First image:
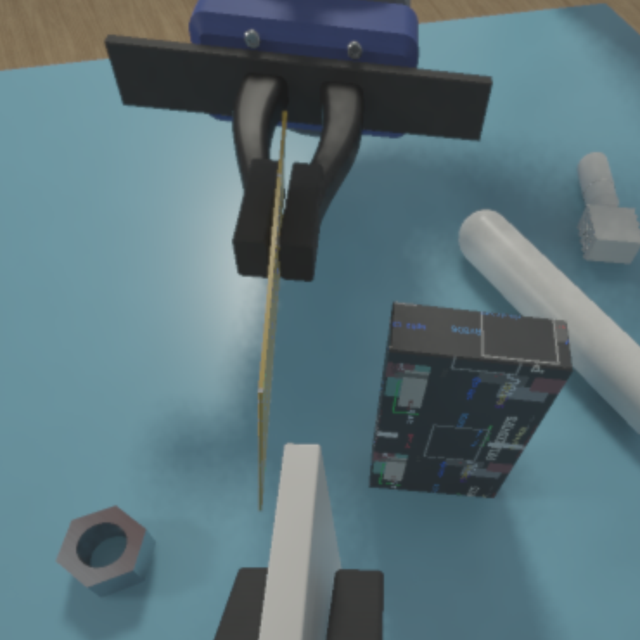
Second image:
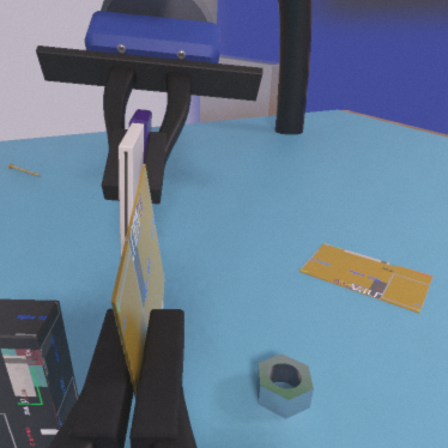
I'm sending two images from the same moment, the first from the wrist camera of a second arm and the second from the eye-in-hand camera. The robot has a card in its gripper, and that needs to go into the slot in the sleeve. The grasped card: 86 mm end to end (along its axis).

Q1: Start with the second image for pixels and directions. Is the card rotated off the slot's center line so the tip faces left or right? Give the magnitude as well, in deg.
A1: Left, 2 degrees

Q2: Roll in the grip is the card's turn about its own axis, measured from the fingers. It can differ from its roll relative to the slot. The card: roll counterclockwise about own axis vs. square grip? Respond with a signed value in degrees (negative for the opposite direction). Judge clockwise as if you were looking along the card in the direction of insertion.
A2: 6

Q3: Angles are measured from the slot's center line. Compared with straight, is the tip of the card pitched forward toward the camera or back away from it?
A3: The tip is pitched back away from the camera.

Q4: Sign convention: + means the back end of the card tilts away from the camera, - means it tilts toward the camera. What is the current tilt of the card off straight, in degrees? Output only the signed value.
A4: -3

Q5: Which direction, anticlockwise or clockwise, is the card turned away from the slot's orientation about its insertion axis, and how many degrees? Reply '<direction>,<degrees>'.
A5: anticlockwise,11

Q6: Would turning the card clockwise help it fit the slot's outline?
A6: Yes.

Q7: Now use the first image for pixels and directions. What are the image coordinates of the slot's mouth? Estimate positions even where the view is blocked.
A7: (319, 519)

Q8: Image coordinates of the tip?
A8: (260, 463)

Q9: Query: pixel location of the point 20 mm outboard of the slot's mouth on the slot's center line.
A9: (326, 439)

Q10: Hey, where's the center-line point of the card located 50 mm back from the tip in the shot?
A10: (274, 294)

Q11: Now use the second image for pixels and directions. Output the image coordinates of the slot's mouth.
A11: (126, 210)

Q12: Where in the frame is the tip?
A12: (154, 225)

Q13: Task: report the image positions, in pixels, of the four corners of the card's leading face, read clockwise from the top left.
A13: (143, 167), (145, 167), (164, 276), (162, 276)

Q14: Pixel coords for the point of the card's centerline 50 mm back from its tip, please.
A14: (146, 299)

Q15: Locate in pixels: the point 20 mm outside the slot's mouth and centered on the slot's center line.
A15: (117, 233)

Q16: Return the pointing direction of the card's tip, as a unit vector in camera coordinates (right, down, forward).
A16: [-0.06, -0.47, 0.88]

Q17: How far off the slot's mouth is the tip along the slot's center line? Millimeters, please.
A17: 12.8 mm

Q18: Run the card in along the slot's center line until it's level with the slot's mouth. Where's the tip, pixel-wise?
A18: (157, 211)

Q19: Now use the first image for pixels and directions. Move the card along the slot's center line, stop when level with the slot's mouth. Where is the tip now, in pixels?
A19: (252, 516)
